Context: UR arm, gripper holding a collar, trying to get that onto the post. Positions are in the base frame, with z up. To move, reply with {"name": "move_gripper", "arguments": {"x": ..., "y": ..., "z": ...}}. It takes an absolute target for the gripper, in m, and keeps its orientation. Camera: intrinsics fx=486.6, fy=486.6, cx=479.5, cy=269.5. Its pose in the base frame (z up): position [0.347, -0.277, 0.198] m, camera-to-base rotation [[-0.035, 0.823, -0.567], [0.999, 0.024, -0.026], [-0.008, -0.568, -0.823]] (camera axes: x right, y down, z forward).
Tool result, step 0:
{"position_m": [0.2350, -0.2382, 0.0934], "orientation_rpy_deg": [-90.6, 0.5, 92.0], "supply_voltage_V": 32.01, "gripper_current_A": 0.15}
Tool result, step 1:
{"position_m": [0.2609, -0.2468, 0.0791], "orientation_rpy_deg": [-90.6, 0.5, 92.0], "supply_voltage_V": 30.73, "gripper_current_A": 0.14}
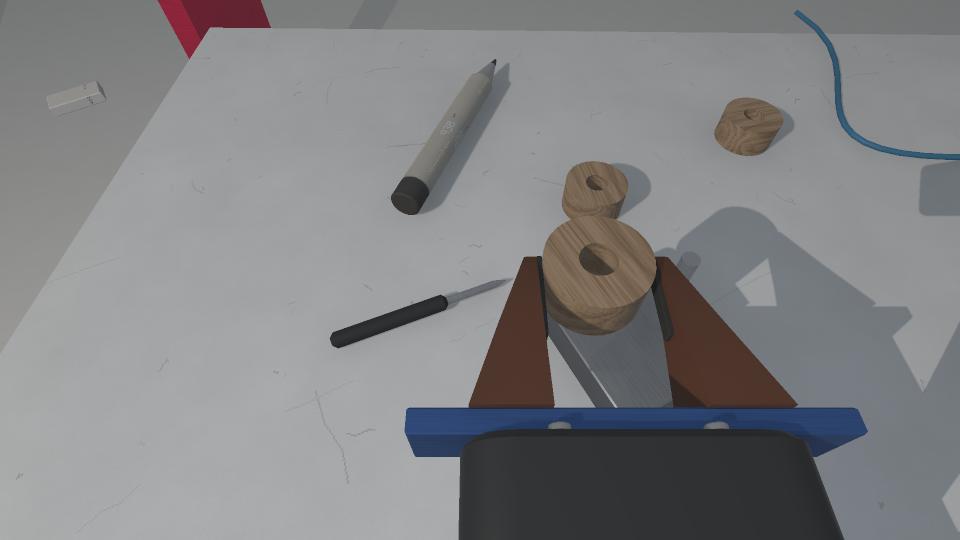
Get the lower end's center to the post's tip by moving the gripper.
{"name": "move_gripper", "arguments": {"x": 0.2452, "y": -0.2104, "z": 0.0758}}
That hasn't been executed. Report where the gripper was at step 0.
[0.2350, -0.2382, 0.0934]
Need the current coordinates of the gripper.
[0.2609, -0.2468, 0.0791]
